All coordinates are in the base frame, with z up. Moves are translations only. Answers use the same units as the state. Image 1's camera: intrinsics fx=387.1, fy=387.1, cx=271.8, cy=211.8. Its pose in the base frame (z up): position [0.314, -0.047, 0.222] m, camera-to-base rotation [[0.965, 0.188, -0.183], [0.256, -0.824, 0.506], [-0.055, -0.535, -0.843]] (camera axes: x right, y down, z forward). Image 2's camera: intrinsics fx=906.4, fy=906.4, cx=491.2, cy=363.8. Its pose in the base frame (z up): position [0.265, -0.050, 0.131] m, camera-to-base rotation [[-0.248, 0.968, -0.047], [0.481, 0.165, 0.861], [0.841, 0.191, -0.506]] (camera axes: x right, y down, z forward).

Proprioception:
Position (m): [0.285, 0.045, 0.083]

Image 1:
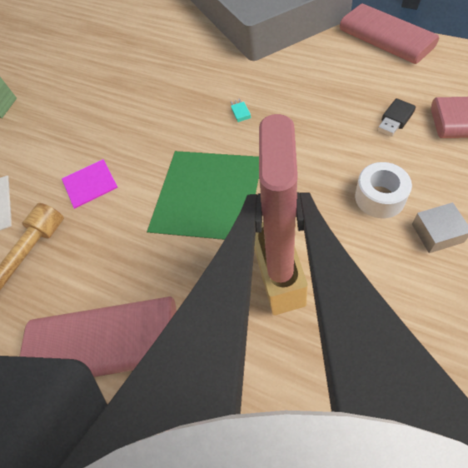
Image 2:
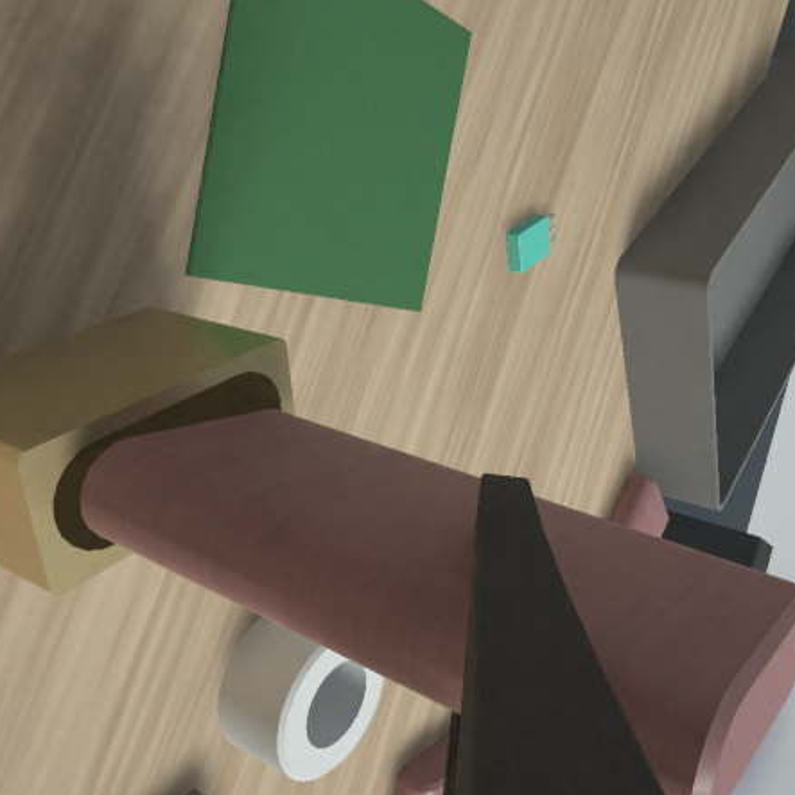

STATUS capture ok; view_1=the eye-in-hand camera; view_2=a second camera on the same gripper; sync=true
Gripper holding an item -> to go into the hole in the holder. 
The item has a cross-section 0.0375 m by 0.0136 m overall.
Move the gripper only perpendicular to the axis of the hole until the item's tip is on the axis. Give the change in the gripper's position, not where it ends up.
[-0.001, -0.001, 0.000]

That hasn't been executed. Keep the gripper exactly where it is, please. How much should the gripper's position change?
[0.000, 0.000, 0.000]
